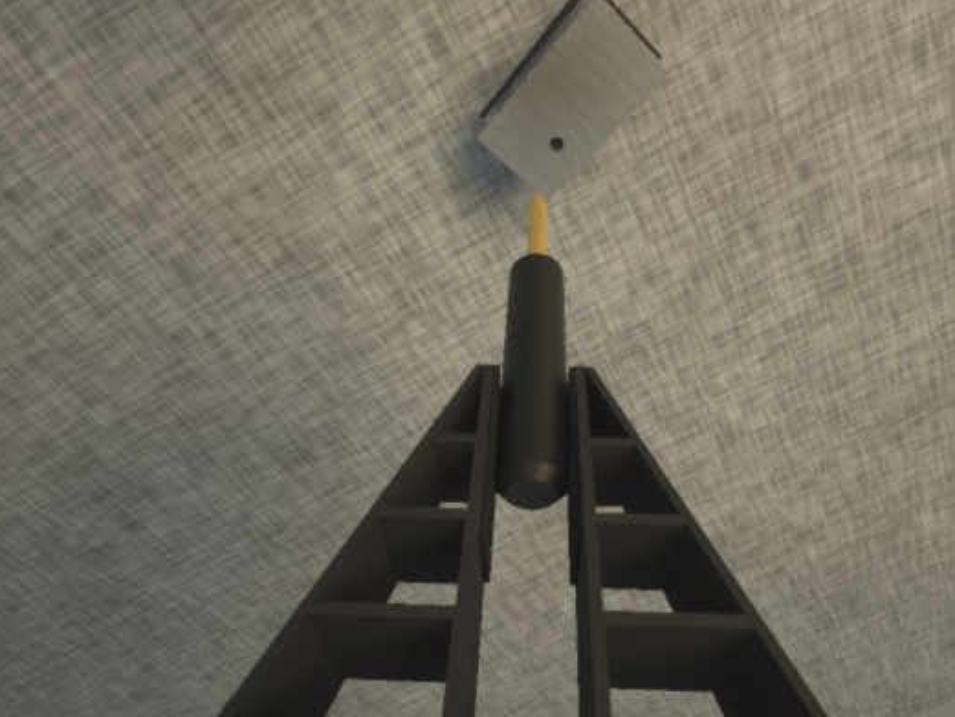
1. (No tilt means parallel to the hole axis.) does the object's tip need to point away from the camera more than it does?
yes

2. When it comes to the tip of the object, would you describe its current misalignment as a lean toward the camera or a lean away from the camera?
Toward

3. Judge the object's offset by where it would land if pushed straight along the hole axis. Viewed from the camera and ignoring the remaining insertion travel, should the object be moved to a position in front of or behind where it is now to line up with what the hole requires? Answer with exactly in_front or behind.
behind

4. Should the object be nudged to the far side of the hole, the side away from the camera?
Yes

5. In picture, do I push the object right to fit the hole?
Yes

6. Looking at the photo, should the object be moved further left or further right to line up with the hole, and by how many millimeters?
Further right, 5.6 mm
